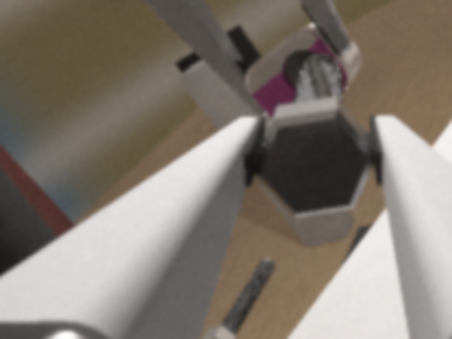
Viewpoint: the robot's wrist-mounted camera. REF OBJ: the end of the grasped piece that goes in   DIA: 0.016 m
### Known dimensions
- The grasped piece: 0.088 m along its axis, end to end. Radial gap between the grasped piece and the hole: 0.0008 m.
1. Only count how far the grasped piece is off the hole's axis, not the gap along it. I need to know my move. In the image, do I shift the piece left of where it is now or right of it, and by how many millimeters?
Left of it, 7.0 mm
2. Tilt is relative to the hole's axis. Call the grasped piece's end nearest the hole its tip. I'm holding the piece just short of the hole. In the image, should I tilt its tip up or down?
Down
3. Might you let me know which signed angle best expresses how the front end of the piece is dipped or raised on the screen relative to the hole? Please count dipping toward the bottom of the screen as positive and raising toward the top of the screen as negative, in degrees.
-3°
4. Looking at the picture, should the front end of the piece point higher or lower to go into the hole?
lower
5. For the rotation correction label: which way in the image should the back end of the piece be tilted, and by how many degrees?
Left, 10°
